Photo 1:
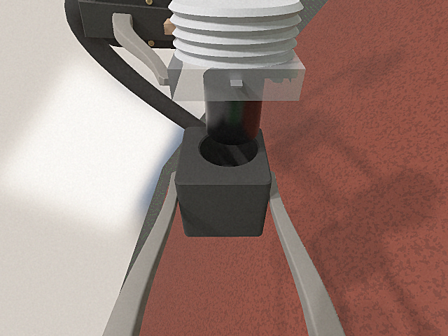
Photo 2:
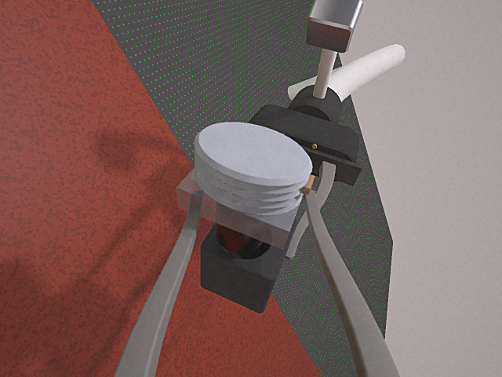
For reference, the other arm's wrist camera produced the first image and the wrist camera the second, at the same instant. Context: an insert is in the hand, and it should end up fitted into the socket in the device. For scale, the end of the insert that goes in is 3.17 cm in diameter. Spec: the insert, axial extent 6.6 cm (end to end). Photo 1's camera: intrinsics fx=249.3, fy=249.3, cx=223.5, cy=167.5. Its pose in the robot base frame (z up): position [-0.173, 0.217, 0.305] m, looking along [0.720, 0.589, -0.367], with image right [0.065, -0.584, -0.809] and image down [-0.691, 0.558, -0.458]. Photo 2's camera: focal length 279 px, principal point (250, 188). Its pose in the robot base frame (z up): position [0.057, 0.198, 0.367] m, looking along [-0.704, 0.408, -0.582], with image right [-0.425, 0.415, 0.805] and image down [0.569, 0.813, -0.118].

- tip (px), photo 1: (232, 130)
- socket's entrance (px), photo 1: (228, 146)
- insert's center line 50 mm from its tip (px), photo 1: (234, 40)
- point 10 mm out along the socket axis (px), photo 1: (229, 132)
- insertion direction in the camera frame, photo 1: [0.00, 0.74, 0.67]
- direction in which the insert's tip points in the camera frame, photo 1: [0.00, 0.74, 0.67]
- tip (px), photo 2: (239, 232)
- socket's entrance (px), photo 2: (244, 234)
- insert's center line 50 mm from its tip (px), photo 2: (249, 173)
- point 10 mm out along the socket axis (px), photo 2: (246, 225)
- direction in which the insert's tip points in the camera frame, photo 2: [-0.13, 0.71, 0.69]
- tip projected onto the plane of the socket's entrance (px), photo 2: (238, 240)
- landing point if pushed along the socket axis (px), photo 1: (232, 140)

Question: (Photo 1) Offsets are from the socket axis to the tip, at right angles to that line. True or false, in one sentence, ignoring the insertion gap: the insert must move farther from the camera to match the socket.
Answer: False, it must not move farther from the camera.

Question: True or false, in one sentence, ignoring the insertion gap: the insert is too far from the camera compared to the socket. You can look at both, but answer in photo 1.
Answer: True, it is too far from the camera.

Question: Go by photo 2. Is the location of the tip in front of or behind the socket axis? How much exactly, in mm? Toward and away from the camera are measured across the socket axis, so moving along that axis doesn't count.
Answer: in front, 5.0 mm

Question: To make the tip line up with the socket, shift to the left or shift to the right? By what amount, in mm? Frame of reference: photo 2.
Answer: right, 3.6 mm
